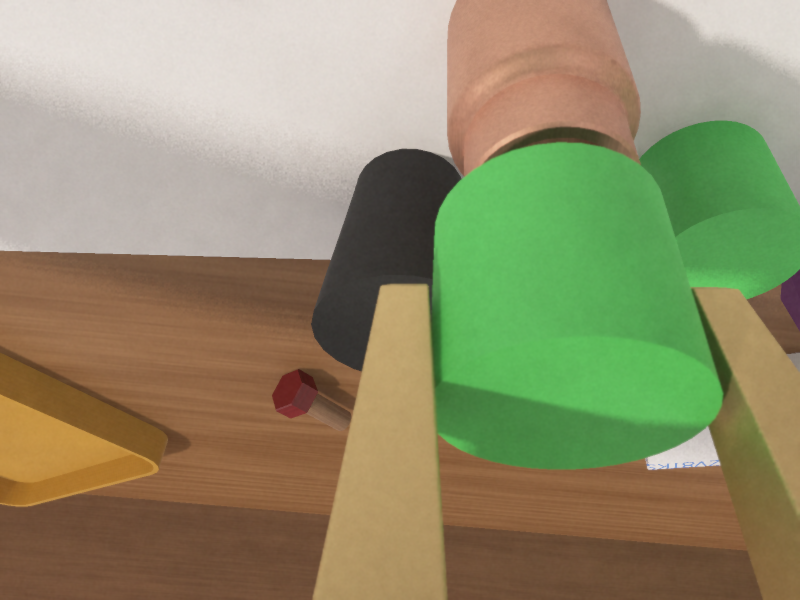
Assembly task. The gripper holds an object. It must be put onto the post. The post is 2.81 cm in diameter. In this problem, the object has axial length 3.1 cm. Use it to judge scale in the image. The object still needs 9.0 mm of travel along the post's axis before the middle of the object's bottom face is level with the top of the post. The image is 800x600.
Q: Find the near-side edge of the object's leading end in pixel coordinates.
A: [531, 144]

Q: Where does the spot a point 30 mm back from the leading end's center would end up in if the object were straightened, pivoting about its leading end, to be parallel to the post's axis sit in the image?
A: [570, 410]

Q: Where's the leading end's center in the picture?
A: [545, 232]

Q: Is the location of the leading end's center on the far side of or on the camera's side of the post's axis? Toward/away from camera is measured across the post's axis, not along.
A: Camera's side

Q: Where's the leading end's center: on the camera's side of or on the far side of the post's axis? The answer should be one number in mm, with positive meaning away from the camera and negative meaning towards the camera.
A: -1.3

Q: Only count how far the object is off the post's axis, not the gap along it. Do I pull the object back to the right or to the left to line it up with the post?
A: right

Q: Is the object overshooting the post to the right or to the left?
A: left

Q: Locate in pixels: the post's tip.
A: [551, 196]

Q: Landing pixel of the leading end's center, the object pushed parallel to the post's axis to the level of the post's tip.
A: [539, 192]

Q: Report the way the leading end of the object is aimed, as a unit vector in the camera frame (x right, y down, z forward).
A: [0.07, -0.79, 0.61]

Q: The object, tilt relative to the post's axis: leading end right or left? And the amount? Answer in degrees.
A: Right, 1°
